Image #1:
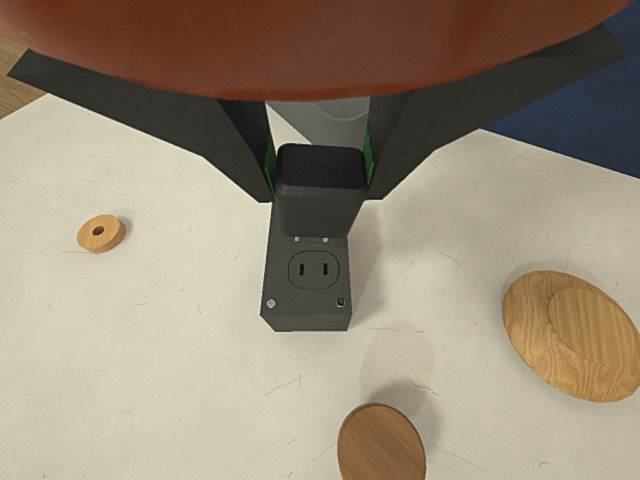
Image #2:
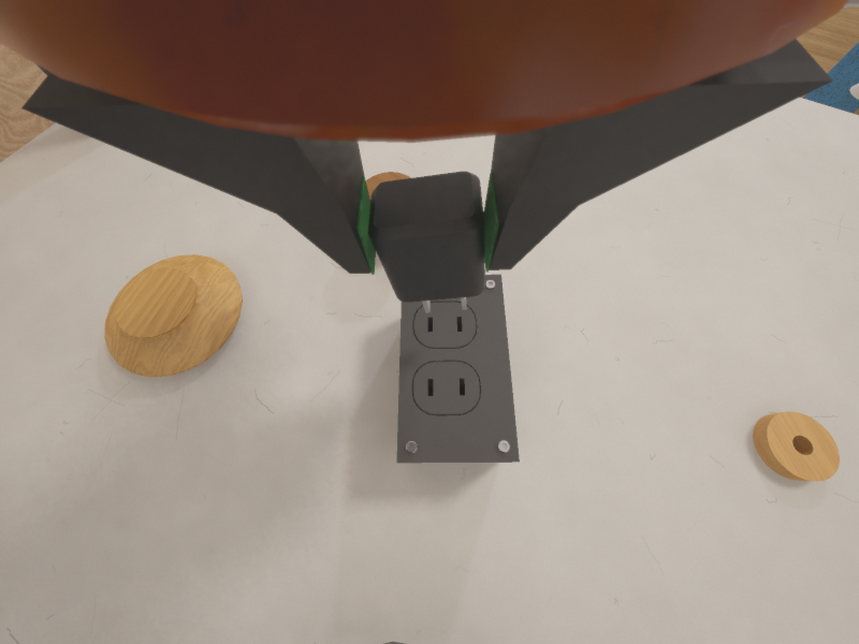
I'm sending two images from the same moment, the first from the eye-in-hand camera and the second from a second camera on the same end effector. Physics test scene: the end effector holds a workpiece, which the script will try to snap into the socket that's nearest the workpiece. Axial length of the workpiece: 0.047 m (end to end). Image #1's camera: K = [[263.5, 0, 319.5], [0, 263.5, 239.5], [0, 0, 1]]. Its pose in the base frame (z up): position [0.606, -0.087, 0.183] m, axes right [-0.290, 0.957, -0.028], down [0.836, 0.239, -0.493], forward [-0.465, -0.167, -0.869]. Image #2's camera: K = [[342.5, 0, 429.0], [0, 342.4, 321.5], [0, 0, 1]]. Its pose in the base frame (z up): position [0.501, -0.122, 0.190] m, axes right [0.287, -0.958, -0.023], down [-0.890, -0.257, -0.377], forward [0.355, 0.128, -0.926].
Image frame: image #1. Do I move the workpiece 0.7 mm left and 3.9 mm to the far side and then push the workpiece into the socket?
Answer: No. That move goes the wrong way. Tilt the workpiece's upper end 7 degrees left and 7 degrees to the far side, pivoting on its bottom. Shift the workpiece 0.7 mm left and 3.9 mm to the near side. Then slide it straight in.
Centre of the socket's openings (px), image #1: [313, 269]
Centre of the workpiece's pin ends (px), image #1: [310, 235]
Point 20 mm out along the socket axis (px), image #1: [311, 252]
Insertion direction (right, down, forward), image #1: [0.03, 0.49, 0.87]
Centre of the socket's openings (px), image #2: [444, 324]
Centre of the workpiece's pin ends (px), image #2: [446, 303]
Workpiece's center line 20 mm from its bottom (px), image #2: [438, 269]
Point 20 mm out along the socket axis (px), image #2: [445, 304]
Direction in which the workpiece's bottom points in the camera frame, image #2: [0.15, 0.46, 0.87]
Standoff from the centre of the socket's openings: 29.0 mm
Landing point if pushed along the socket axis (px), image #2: [444, 332]
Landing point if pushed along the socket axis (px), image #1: [314, 262]

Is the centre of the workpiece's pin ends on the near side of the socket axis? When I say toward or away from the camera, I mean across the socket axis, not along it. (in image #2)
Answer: Yes
